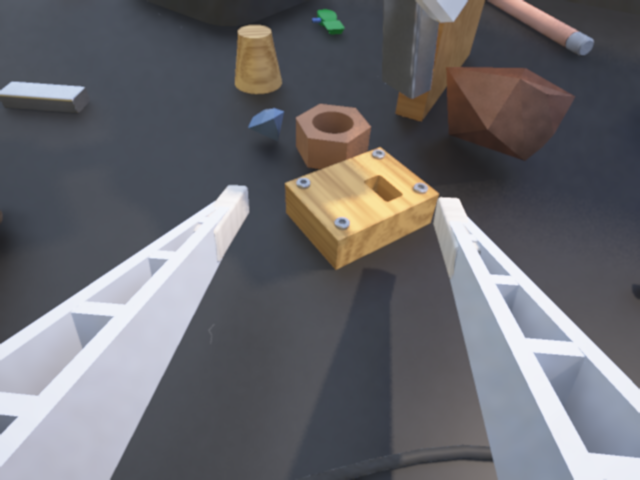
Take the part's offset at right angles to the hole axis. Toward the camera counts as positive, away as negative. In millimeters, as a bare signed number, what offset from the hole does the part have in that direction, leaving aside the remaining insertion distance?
3.7
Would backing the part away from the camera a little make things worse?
No
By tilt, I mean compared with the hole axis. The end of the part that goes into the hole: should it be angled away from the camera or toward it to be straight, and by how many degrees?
Toward the camera, 6°
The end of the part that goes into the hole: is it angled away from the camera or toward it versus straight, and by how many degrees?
Away from the camera, 6°
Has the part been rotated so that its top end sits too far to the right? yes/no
no
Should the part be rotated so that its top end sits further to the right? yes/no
yes
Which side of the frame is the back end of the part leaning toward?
Left
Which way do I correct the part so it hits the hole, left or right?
left
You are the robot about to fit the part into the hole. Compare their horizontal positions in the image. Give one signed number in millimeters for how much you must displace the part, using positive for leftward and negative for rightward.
+1.4 mm
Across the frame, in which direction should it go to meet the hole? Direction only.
left
